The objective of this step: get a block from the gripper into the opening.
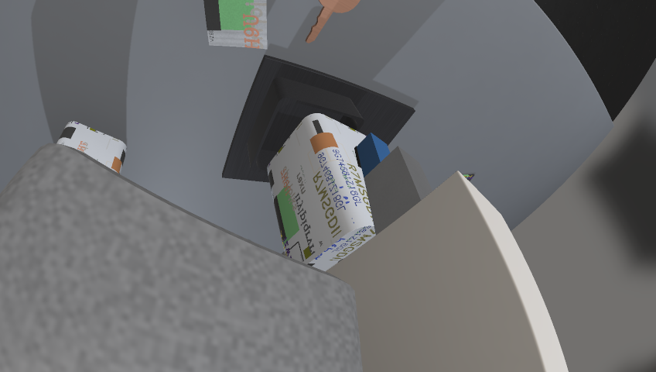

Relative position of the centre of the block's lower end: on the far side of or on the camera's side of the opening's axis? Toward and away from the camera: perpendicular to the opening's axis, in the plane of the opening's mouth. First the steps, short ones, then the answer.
Leading end at (319, 155), opening at (306, 144)
Gap along the axis ≈ 10.8 mm
Pushed straight in, it lands at (315, 144)
Its miss has a component of 2.4 px away from the camera
Scale that way ≈ 1.09 px/mm
Offset = 2.4 / 1.09 = 2.2 mm
So: far side

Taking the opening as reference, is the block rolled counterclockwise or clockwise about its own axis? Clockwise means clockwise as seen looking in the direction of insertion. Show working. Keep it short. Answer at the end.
Across its leading end, its midline runs from (296, 182) to (346, 125)
Matched to the opening, that would run from (302, 183) to (340, 123)
So it's rolled about 10° clockwise
So: clockwise
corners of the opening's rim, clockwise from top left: (283, 99), (362, 121), (323, 178), (252, 169)
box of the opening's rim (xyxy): [252, 99, 362, 178]
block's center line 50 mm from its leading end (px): (345, 223)
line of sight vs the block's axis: 48 deg
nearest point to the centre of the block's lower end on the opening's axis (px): (310, 156)
